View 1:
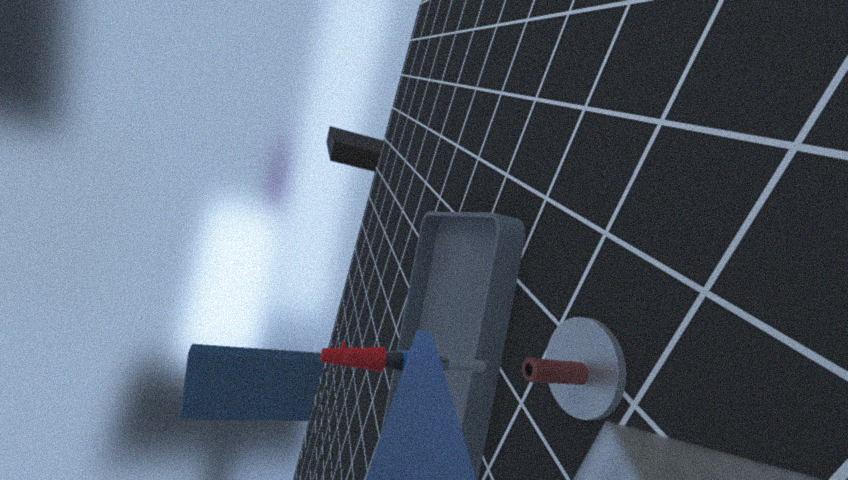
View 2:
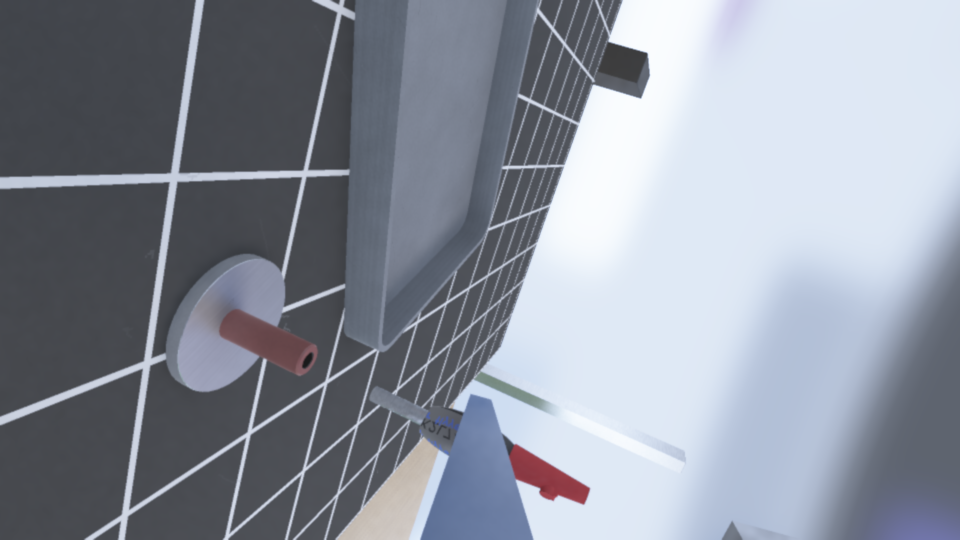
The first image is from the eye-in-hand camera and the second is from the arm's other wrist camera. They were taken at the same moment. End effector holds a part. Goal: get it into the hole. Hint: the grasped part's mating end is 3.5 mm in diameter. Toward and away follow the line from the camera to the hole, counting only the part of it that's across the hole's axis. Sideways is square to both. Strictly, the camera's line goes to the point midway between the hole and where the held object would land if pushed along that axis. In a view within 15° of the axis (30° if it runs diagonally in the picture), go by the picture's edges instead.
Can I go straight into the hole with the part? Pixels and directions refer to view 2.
Yes. It's lined up and straight, so guide it straight in.
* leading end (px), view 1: (482, 366)
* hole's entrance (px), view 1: (528, 369)
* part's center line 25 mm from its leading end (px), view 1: (410, 361)
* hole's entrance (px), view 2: (308, 360)
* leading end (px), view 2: (373, 393)
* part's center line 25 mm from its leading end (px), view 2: (471, 440)
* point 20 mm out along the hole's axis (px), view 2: (380, 395)
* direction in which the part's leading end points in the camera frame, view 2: [-0.90, -0.36, 0.23]
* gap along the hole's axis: 18 mm
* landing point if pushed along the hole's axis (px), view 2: (307, 361)
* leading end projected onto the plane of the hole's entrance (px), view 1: (528, 369)
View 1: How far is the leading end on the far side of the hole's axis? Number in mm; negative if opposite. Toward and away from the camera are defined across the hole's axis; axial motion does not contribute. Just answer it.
0
